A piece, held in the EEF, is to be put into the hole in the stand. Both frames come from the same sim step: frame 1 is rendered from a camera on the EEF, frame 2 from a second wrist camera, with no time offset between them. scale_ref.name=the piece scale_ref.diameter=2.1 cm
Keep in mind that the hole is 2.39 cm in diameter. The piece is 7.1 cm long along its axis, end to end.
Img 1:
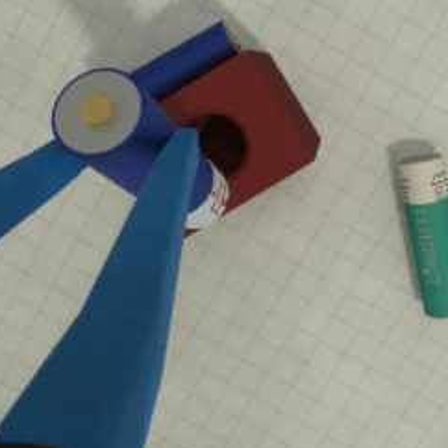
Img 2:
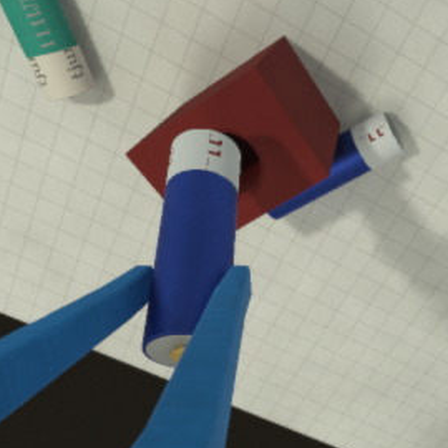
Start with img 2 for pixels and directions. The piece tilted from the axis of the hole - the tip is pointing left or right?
left
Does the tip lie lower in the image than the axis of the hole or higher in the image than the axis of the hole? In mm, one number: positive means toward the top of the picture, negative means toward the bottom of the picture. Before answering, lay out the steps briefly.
Tip at (206, 153), hole at (226, 166)
Gap along the axis ≈ 22.6 mm
Pushed straight in, it lands at (223, 132)
Its miss has a component of 34.6 px toward the top of the picture
Scale that way ≈ 2.76 px/mm
Offset = 34.6 / 2.76 = 12.5 mm
Answer: +12.5
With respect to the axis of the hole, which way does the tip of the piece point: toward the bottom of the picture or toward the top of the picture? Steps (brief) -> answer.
Tip at (206, 153)
50 mm back along its center line: (192, 285)
If it were straight, that would be at (153, 219)
The difference has a component of 77.5 px toward the bottom of the picture
At about 3.49 px/mm, that's 77.5 / 3.49 = 22.2 mm
Its rear end leans asin(22.2 / 50) = 26° that way, so its tip points toward the top of the picture
Answer: up
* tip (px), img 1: (196, 196)
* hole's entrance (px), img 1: (211, 147)
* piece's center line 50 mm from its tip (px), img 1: (134, 142)
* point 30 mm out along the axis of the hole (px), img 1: (191, 160)
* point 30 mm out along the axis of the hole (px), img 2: (204, 199)
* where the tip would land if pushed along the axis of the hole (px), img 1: (210, 183)
